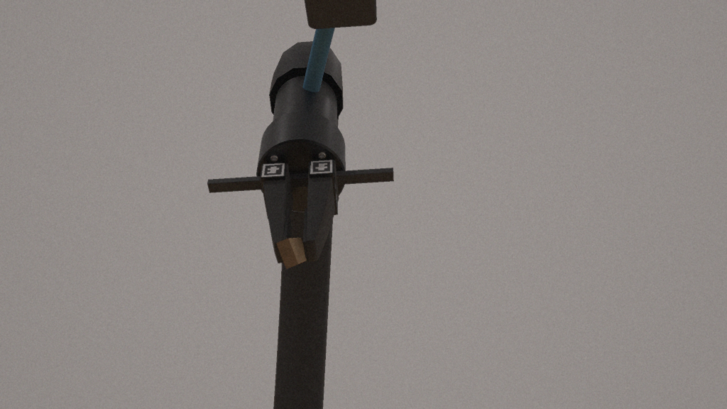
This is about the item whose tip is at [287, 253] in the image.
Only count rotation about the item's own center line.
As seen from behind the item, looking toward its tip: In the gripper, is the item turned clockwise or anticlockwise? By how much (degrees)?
clockwise, 17.7°
